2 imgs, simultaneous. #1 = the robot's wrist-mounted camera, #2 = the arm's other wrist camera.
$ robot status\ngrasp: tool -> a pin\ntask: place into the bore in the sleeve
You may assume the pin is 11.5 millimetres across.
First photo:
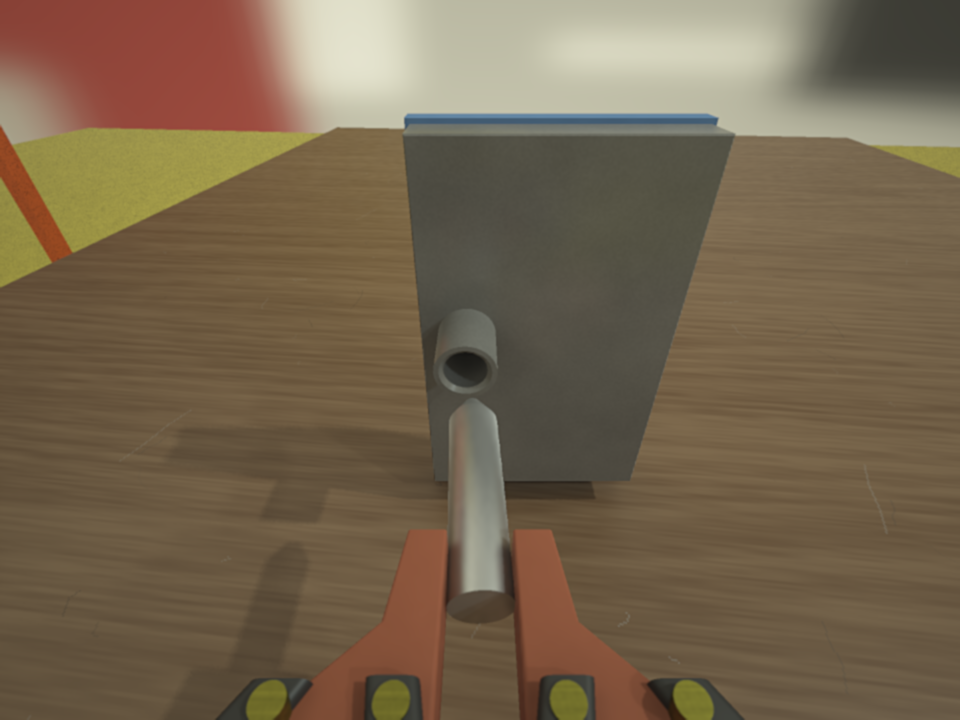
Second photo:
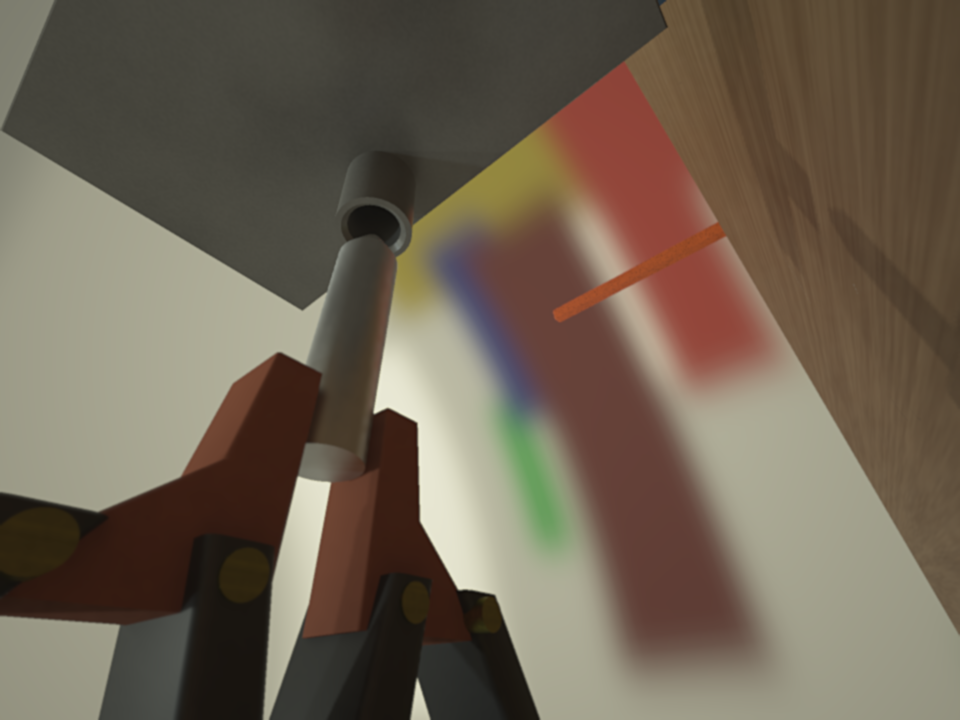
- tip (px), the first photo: x=472, y=403
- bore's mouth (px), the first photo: x=465, y=373
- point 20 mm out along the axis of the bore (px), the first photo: x=463, y=427
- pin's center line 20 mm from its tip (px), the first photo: x=475, y=465
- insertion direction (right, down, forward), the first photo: [0.00, -0.59, 0.81]
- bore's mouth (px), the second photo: x=373, y=231
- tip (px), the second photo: x=373, y=241
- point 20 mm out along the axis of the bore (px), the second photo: x=363, y=294
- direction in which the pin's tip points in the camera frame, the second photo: [-0.01, -0.77, 0.64]
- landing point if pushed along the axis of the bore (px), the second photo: x=377, y=217
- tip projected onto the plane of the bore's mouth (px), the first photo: x=472, y=382
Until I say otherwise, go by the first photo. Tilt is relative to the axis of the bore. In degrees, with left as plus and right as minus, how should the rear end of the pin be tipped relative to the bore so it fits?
+3°
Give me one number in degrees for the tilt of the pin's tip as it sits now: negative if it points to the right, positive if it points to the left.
+3°
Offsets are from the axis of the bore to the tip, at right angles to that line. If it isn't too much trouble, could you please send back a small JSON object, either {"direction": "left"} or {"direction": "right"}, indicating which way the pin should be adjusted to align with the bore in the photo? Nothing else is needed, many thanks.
{"direction": "left"}
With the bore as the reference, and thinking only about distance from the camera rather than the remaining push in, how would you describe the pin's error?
Further from the camera than the target
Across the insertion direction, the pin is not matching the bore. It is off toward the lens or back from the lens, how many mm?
Back from the lens, 3.2 mm.
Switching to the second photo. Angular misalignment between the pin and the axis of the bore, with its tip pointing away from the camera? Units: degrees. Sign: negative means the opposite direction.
1
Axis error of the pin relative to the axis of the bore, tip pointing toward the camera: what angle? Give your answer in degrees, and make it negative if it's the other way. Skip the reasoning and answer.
-1
